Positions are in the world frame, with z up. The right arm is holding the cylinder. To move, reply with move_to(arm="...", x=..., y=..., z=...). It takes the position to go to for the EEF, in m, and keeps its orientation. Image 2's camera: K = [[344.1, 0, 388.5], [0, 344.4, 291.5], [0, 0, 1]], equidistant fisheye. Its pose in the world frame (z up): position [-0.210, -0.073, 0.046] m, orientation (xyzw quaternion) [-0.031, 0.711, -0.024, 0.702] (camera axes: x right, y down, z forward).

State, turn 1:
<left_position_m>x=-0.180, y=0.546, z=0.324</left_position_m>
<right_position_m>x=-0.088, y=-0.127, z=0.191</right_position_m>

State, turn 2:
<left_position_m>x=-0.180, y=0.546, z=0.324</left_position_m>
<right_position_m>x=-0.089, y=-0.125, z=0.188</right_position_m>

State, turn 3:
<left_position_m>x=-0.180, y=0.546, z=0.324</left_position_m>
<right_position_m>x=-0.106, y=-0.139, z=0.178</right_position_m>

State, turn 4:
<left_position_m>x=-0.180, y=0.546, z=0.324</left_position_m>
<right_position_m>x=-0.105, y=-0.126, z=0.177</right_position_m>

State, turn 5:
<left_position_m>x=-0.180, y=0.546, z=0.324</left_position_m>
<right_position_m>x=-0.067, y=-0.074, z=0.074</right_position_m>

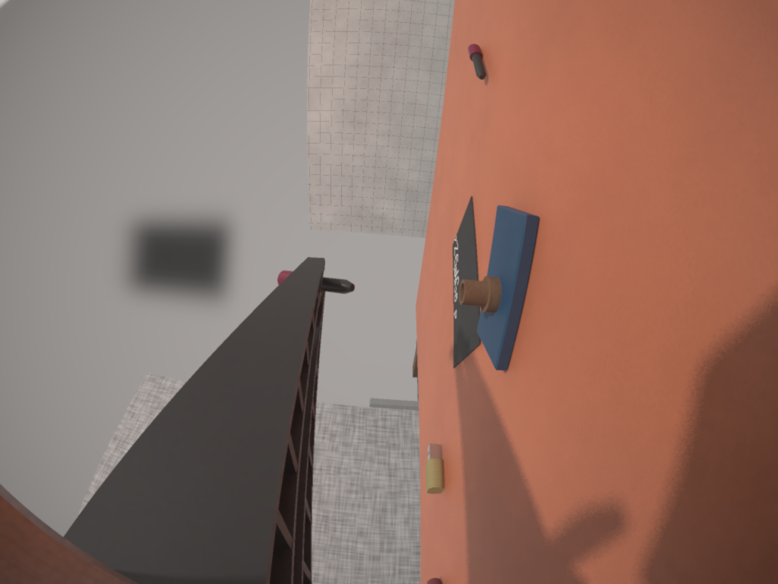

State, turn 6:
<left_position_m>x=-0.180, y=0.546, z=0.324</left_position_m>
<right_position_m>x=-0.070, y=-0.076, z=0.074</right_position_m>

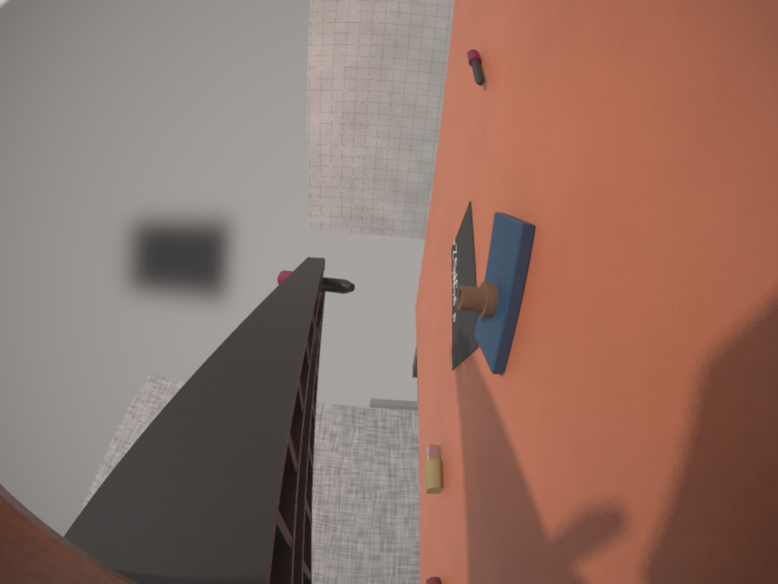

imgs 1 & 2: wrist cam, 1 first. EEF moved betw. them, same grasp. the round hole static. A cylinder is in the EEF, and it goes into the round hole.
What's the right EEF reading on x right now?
-0.070 m

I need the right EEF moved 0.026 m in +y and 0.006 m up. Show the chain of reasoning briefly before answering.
Now at x=-0.070, y=-0.076, z=0.074
Move by x=0.000, y=0.026, z=0.006
x: -0.070 + 0.000 = -0.070
y: -0.076 + 0.026 = -0.050
z: 0.074 + 0.006 = 0.080
=> move_to(arm="right", x=-0.070, y=-0.050, z=0.080)

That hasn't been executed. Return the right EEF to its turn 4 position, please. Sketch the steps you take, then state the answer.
Now at x=-0.070, y=-0.076, z=0.074
Move by x=-0.035, y=-0.050, z=0.103
x: -0.070 - 0.035 = -0.105
y: -0.076 - 0.050 = -0.126
z: 0.074 + 0.103 = 0.177
=> move_to(arm="right", x=-0.105, y=-0.126, z=0.177)
